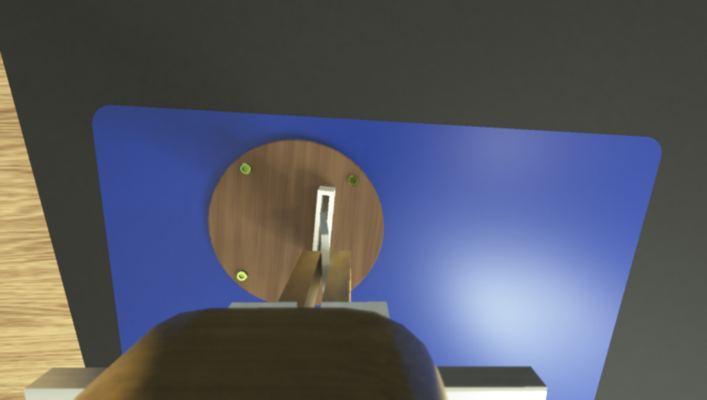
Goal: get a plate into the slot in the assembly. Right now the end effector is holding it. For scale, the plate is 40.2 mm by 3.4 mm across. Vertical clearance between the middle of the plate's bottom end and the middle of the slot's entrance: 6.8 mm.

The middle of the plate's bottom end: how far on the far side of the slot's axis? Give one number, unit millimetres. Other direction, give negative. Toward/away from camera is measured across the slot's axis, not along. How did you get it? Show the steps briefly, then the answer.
Leading end at (323, 247), slot at (322, 230)
Gap along the axis ≈ 6.8 mm
Pushed straight in, it lands at (324, 243)
Its miss has a component of 11.9 px further from the camera
Scale that way ≈ 1.67 px/mm
Offset = 11.9 / 1.67 = 7.1 mm
=> 7.1
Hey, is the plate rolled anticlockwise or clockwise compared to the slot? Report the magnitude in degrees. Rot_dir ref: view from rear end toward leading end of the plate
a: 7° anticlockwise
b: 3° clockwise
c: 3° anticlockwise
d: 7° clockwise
a
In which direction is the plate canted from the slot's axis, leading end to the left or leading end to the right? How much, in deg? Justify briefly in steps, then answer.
Leading end at (323, 247)
30 mm back along its center line: (325, 273)
If it were straight, that would be at (318, 273)
The difference has a component of 7.6 px to the right
At about 2.26 px/mm, that's 7.6 / 2.26 = 3.4 mm
Its rear end leans asin(3.4 / 30) = 7° that way, so its leading end points to the left
=> 7° left
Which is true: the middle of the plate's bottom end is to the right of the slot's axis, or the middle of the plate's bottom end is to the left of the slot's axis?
right
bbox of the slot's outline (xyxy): [315, 194, 329, 264]
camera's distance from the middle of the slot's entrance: 15.8 cm
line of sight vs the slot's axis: 19°
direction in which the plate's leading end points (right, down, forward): [-0.14, -0.21, 0.97]
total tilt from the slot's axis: 6°
